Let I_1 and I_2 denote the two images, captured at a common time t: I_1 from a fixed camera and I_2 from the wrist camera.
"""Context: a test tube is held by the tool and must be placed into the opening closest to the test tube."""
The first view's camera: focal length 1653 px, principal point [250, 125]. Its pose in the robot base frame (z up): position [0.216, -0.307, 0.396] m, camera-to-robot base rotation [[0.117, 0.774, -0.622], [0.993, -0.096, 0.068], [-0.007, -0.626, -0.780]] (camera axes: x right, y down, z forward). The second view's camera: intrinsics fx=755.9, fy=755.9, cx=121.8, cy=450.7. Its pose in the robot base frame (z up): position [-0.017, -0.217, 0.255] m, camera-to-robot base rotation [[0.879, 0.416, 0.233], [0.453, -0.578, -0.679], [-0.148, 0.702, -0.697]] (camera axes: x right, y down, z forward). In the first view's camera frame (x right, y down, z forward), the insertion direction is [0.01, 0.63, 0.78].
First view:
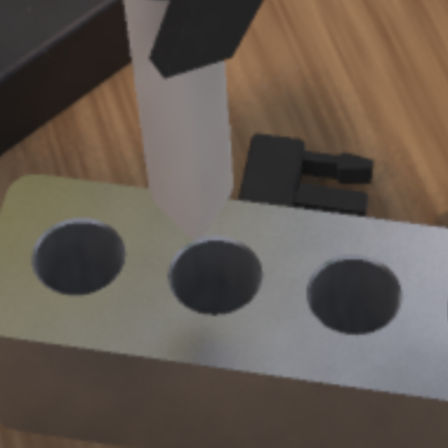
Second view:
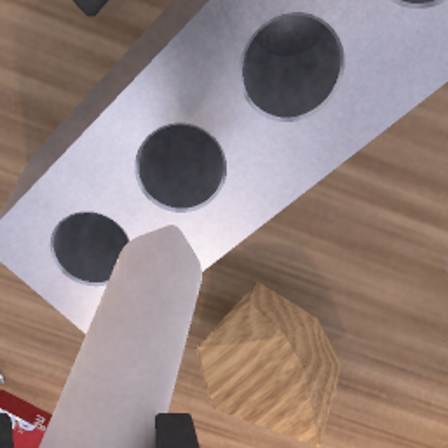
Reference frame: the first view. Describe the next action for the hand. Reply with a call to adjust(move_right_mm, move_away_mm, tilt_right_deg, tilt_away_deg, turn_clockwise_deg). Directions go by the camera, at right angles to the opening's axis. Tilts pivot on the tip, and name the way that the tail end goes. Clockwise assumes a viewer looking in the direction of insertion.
adjust(3.7, 2.7, 2, -3, 0)
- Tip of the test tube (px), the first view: [196, 231]
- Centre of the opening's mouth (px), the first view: [215, 275]
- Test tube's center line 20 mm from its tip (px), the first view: [189, 170]
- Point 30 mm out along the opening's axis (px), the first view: [211, 196]
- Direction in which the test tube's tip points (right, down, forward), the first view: [0.04, 0.67, 0.74]
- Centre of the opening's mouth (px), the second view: [180, 169]
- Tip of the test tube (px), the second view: [172, 234]
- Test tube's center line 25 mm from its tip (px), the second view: [150, 297]
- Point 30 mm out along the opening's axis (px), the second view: [166, 234]
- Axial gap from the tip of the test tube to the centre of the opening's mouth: 21.4 mm
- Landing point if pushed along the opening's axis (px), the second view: [181, 188]
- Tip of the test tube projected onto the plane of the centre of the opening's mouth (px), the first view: [199, 286]
